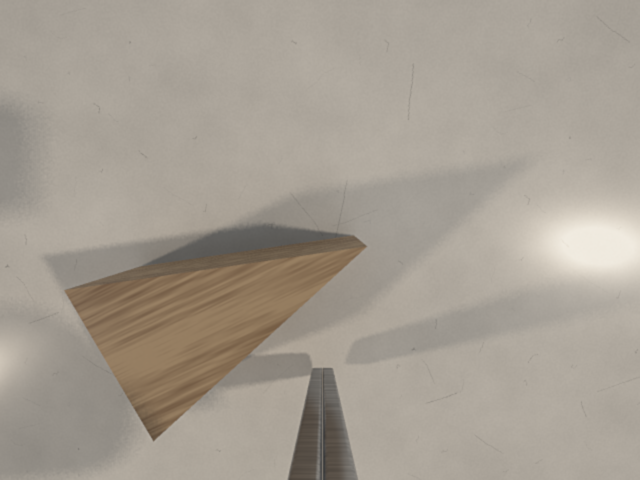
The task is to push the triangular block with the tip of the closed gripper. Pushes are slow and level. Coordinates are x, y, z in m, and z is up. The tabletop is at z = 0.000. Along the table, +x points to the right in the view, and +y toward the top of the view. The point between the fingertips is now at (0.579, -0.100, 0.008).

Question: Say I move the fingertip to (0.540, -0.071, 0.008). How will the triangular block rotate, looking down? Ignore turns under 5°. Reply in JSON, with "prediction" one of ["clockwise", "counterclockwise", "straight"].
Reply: {"prediction": "straight"}

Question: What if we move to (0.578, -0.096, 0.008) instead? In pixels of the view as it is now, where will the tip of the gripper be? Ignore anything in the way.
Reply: (320, 365)

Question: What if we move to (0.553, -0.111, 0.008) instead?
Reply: (262, 399)
